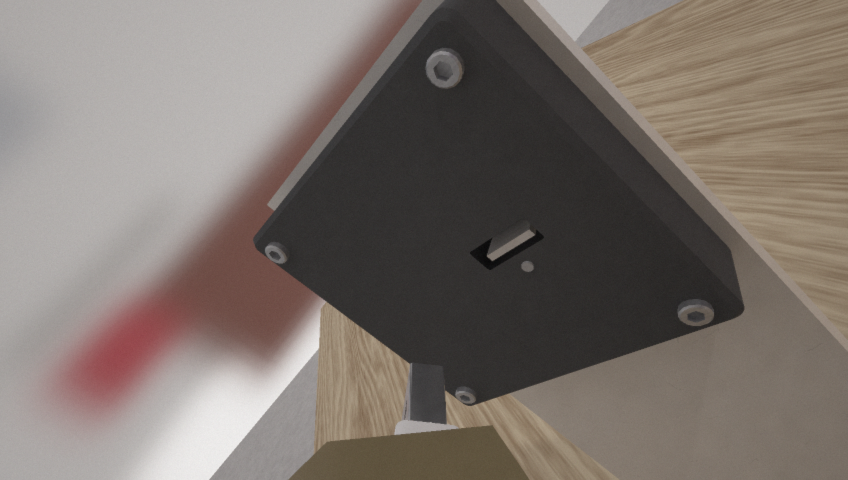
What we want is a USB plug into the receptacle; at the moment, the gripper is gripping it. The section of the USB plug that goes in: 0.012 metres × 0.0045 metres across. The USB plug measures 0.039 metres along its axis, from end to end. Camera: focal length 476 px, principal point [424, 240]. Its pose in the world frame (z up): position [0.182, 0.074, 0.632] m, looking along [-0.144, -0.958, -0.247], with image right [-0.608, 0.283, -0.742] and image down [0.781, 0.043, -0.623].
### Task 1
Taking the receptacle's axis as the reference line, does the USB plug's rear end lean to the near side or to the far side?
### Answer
near side
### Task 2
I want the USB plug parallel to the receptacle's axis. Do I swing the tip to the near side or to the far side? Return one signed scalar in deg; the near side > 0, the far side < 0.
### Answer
24
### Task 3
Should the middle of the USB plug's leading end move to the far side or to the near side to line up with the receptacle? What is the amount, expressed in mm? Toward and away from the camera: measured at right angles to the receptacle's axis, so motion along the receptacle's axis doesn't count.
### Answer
9 mm to the near side
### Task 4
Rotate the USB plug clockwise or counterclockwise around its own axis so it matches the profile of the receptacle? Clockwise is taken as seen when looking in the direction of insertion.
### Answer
clockwise
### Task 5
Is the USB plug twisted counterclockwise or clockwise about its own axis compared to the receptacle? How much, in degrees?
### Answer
34° counterclockwise
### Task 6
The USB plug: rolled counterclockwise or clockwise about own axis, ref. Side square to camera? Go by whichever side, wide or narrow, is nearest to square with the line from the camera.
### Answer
clockwise
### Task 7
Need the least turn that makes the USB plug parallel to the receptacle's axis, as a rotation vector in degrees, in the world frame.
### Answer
[0, 0, -27]
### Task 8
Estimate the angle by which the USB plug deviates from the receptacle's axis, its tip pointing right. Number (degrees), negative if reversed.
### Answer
-13
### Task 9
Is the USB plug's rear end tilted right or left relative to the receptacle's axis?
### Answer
right
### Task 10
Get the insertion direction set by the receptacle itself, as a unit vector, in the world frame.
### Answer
[-0.78, -0.62, 0.00]
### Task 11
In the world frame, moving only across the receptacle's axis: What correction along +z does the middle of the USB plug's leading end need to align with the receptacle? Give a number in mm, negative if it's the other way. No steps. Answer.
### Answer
0
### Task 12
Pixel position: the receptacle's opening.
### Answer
[505, 245]
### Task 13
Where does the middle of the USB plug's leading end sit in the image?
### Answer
[421, 399]
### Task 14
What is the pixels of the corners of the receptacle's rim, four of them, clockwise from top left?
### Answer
[468, 252], [523, 217], [545, 237], [489, 270]
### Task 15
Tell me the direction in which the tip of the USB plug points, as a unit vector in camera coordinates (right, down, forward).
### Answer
[0.00, -0.36, 0.93]
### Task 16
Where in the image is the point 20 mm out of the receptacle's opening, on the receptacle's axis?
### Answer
[477, 344]
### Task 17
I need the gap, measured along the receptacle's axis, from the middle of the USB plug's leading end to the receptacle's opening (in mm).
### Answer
25
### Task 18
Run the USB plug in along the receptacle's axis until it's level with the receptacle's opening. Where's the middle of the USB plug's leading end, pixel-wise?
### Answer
[465, 273]
